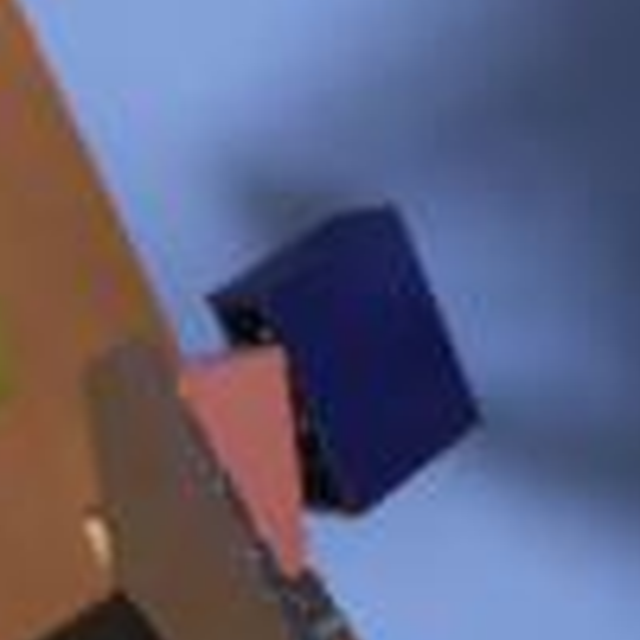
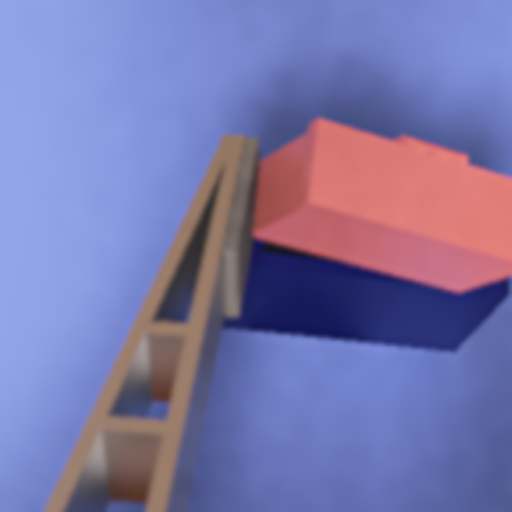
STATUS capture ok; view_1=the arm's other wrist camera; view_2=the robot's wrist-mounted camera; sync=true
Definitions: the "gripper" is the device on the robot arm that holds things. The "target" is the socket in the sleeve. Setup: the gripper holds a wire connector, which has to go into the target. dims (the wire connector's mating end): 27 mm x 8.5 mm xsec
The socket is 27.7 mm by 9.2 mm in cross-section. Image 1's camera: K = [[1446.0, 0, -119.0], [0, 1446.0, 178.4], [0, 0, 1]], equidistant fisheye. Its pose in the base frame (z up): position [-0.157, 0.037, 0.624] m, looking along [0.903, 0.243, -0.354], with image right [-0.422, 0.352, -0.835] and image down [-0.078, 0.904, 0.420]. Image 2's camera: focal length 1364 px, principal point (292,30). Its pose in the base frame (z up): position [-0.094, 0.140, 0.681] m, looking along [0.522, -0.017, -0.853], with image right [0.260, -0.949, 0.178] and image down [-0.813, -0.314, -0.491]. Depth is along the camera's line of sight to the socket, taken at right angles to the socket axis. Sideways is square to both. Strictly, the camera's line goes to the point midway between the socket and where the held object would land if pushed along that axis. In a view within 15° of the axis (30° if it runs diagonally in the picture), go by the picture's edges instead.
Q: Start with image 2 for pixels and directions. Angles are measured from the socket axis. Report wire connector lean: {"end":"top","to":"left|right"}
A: {"end":"top","to":"right"}
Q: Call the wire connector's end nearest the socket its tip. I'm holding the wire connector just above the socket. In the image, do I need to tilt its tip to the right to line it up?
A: Yes
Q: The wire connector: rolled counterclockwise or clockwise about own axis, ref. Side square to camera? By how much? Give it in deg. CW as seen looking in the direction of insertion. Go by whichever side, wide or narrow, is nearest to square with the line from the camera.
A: 35° clockwise
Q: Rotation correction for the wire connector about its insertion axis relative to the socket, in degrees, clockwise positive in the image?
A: -2
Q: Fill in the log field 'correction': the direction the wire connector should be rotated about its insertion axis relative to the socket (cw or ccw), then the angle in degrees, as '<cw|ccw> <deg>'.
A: ccw 2
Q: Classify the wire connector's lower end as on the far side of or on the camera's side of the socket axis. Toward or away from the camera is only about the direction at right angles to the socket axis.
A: Camera's side
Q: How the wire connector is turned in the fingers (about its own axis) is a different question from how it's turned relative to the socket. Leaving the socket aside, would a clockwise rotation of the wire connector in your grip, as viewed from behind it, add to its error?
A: Yes
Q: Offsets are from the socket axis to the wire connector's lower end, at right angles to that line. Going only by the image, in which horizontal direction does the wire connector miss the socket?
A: Leftward
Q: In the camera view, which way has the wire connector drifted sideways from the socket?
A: To the left
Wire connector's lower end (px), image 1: (274,456)
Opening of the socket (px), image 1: (282,406)
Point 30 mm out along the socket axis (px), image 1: (91,535)
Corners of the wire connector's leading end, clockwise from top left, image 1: (237,346), (283,345), (311,568), (265,561)
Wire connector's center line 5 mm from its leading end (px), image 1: (243,466)
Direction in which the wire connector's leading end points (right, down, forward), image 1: [0.89, -0.12, 0.44]
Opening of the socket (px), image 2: (382,228)
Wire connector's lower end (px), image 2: (360,228)
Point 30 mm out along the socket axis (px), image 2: (452,117)
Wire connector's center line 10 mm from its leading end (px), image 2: (406,208)
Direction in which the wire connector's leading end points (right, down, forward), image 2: [-0.46, 0.34, 0.82]
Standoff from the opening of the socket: 5.4 mm
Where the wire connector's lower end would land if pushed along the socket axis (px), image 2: (350,245)
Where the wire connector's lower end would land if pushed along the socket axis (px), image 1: (306,434)
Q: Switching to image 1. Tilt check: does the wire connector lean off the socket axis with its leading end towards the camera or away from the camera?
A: Away
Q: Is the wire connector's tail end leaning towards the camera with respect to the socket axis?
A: Yes
